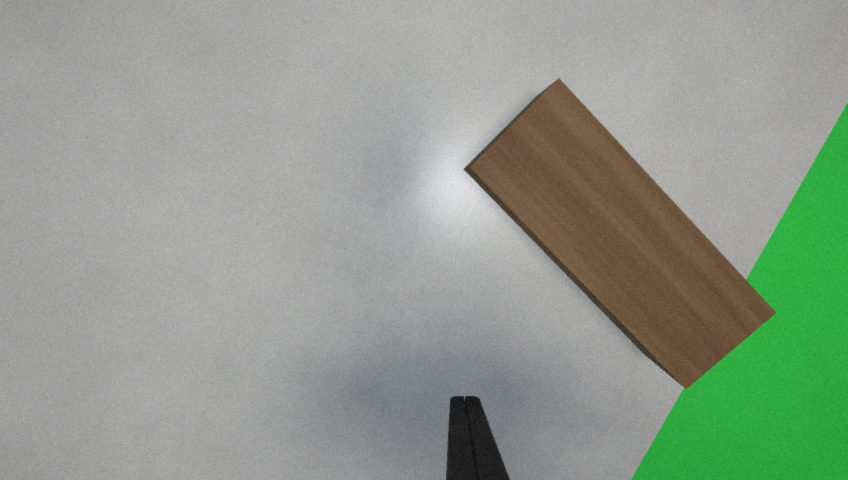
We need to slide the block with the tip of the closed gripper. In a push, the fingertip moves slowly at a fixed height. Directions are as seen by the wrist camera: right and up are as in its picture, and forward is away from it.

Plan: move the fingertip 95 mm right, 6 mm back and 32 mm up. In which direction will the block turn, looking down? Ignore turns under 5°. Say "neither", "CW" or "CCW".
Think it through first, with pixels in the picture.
The push goes from (464, 401) to (774, 306).
In the picture, it goes mostly right.
The center of mass is at (607, 235). Projected to the push's height, it's at (611, 236).
The push's line passes below the center of mass.
Pushing right, below the center of mass, turns it counterclockwise.
Answer: CCW

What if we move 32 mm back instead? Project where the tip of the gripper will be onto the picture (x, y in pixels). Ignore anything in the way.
(476, 450)

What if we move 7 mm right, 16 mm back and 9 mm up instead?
(495, 391)

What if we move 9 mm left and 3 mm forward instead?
(435, 398)

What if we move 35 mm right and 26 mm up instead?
(571, 320)
